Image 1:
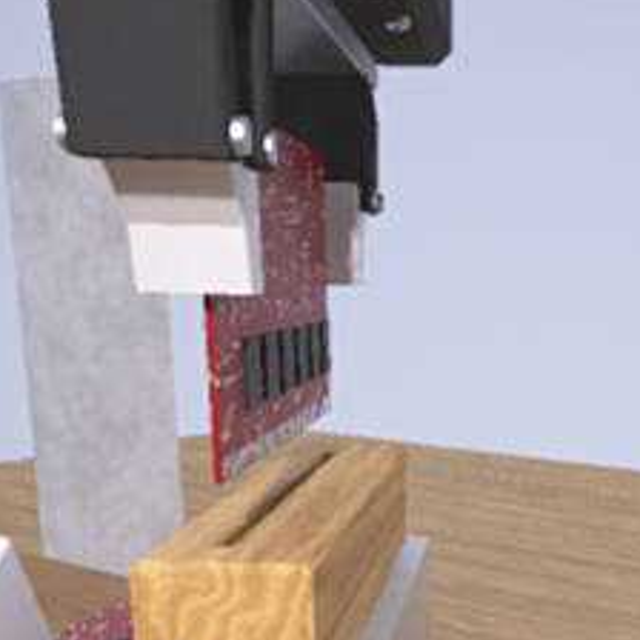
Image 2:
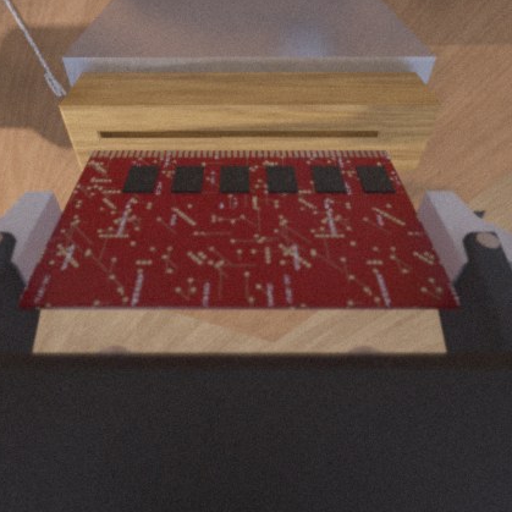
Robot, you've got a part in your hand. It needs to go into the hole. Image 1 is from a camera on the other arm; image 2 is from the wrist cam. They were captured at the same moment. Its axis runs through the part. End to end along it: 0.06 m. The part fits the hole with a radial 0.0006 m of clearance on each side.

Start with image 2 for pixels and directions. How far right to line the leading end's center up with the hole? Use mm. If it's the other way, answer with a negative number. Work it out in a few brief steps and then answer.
Leading end at [239, 151], hole at [239, 135]
Gap along the axis ≈ 10.2 mm
Pushed straight in, it lands at [239, 135]
Its miss has a component of 0.2 px right
Scale that way ≈ 2.83 px/mm
Offset = 0.2 / 2.83 = 0.1 mm
=> -0.1
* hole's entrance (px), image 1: [287, 488]
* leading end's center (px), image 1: [285, 439]
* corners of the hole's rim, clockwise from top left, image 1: [215, 543], [322, 452], [334, 452], [232, 544]
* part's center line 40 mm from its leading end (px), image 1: [276, 235]
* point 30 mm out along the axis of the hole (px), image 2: [239, 190]
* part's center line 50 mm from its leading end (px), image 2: [239, 272]
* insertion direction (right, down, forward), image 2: [0.00, -0.68, 0.74]
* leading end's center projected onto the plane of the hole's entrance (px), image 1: [286, 488]
